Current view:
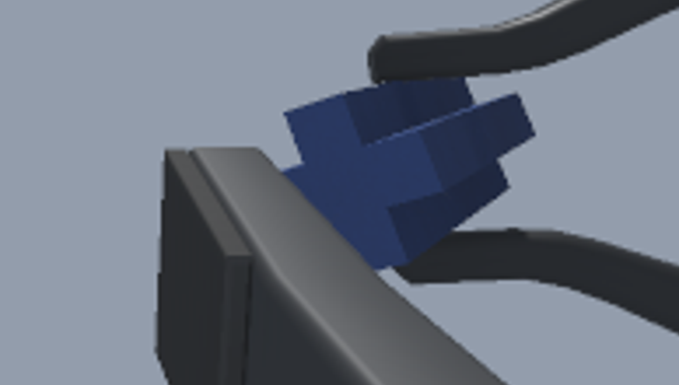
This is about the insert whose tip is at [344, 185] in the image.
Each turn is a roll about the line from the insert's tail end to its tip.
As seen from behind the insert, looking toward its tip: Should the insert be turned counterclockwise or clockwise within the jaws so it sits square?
counterclockwise
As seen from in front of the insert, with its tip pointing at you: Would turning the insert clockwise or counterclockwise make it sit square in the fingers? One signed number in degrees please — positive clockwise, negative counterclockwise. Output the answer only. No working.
+16
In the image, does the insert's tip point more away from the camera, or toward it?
toward
